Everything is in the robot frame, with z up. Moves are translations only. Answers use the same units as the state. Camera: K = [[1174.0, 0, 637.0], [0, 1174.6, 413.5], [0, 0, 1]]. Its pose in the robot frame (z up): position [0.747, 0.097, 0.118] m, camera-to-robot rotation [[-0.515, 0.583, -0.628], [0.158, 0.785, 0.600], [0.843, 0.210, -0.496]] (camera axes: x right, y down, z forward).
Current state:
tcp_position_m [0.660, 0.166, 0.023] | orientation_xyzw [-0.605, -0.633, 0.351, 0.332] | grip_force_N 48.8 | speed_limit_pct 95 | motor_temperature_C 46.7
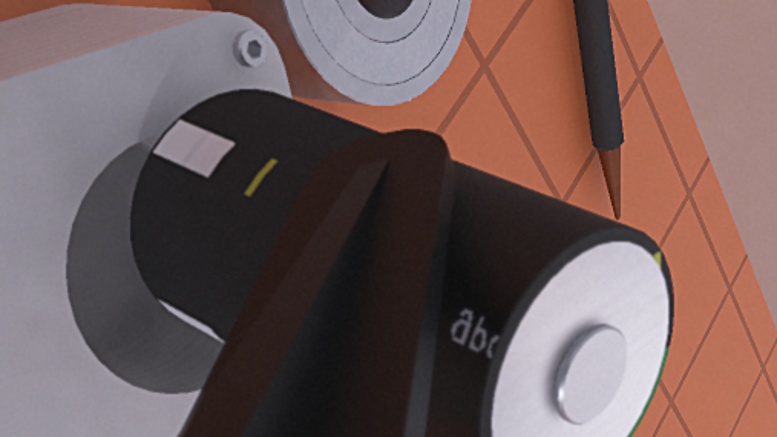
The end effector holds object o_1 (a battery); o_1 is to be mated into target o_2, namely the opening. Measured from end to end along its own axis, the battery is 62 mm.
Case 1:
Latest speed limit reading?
95%

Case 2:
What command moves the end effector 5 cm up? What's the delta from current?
[0.000, 0.000, 0.050]

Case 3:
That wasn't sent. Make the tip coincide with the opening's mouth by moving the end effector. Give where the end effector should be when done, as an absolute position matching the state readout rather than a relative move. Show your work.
Now at [0.660, 0.166, 0.023]
Move by [0.008, 0.004, -0.004]
x: 0.660 + 0.008 = 0.668
y: 0.166 + 0.004 = 0.170
z: 0.023 - 0.004 = 0.019
So: [0.668, 0.170, 0.019]
